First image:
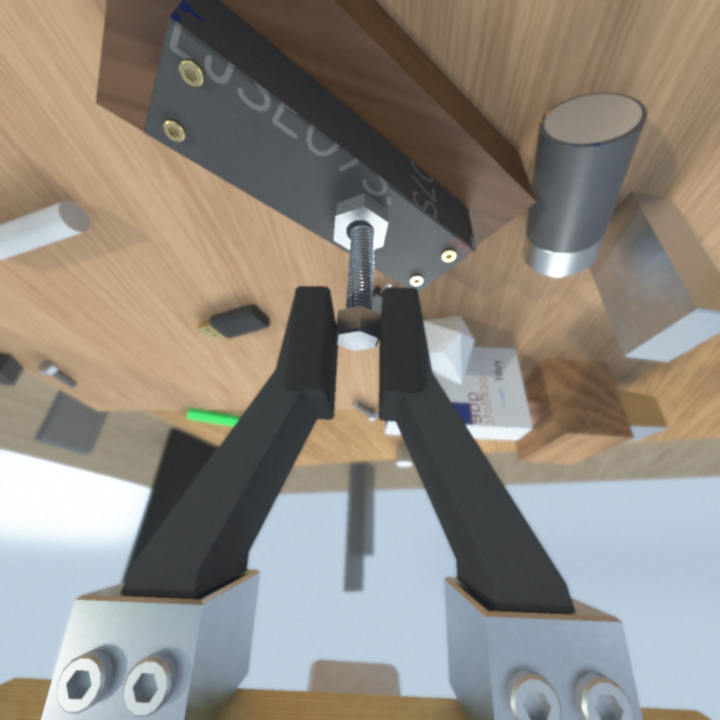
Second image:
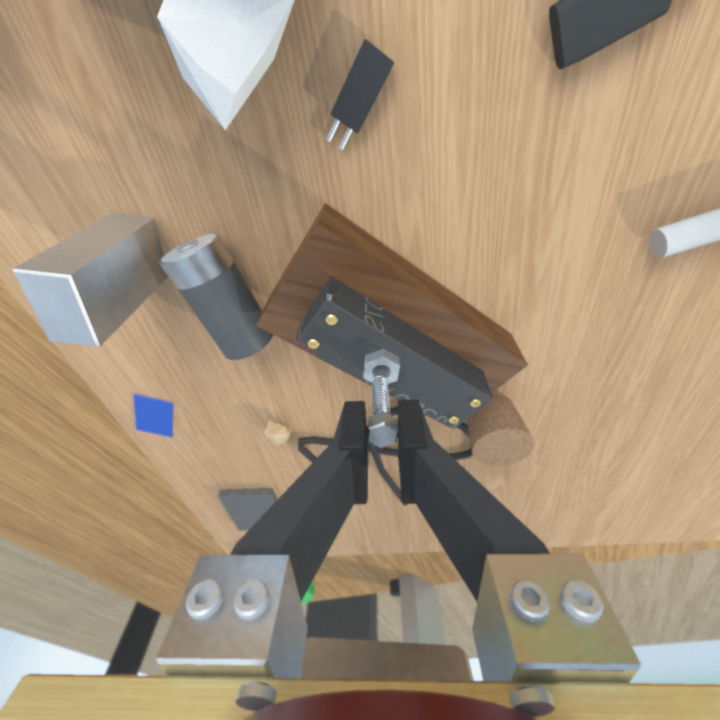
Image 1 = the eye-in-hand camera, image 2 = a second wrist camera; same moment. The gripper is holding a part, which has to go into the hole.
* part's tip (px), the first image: (362, 233)
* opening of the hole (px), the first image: (360, 231)
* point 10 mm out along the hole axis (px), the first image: (358, 259)
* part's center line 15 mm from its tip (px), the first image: (360, 284)
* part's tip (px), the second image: (379, 381)
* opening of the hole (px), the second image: (381, 372)
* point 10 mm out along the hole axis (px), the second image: (382, 390)
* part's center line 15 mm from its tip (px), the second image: (381, 406)
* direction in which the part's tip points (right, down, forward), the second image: [0.02, -0.52, 0.86]
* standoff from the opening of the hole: 3 mm
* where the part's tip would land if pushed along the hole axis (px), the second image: (379, 376)
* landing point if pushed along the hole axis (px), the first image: (363, 224)

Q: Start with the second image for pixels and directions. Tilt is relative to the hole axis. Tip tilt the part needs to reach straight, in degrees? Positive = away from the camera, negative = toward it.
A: -8°

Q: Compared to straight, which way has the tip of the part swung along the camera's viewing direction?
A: Away from the camera

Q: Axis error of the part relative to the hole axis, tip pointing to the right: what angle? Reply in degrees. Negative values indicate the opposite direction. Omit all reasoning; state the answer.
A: -1

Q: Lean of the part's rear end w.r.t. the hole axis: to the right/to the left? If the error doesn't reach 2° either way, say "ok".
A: ok

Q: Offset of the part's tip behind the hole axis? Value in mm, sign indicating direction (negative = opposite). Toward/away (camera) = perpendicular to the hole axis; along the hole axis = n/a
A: 2

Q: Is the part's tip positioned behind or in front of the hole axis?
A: behind

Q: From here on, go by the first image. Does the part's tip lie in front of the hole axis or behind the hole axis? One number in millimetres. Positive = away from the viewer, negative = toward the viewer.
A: -2

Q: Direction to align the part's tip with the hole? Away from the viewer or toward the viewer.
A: away
